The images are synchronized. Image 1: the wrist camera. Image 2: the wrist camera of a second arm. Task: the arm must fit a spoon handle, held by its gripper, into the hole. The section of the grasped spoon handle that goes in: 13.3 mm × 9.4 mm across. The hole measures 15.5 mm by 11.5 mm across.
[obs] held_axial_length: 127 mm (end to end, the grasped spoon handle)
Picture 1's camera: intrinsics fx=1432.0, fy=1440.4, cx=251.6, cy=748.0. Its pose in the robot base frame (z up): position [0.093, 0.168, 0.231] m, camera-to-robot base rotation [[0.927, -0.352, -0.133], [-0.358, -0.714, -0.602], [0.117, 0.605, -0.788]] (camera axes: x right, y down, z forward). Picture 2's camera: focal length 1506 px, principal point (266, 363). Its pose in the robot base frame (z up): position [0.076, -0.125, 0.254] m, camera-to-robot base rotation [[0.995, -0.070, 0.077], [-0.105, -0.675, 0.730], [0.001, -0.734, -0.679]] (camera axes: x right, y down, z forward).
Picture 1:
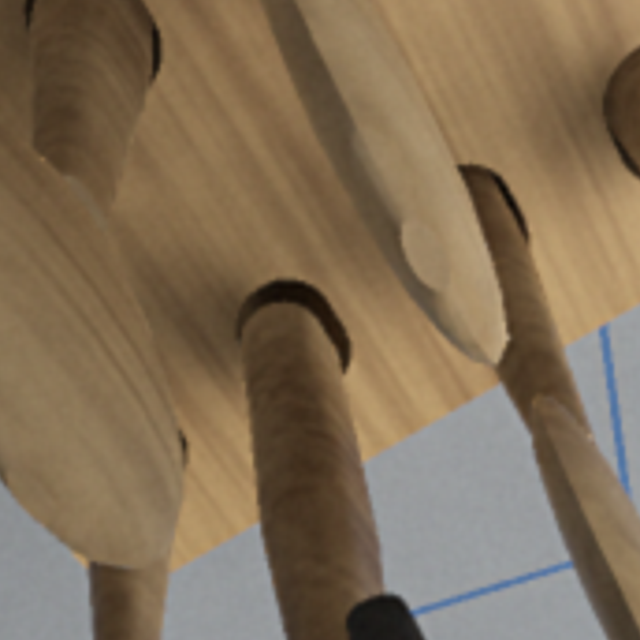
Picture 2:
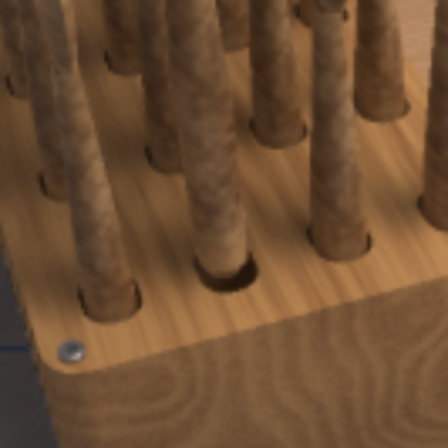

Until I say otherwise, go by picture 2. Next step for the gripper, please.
It's lined up and straight, so guide it straight in.
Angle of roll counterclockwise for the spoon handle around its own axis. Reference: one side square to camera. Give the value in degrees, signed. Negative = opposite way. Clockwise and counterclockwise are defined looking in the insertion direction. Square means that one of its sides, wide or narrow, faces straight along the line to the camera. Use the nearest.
11
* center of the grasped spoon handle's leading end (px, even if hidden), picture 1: (288, 340)
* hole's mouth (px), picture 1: (294, 340)
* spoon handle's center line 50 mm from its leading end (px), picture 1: (327, 579)
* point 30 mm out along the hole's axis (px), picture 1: (315, 468)
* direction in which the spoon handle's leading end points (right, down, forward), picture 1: [-0.05, -0.64, 0.76]
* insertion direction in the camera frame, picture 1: [-0.05, -0.64, 0.77]
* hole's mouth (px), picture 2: (226, 266)
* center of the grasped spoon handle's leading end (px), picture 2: (222, 265)
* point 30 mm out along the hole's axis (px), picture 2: (210, 138)
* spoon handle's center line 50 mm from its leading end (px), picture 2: (194, 39)
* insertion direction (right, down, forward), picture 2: [0.08, 0.72, 0.69]
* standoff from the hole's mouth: 0.2 mm
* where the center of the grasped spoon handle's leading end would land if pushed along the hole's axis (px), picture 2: (222, 266)
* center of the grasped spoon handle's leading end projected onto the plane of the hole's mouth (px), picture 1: (288, 340)
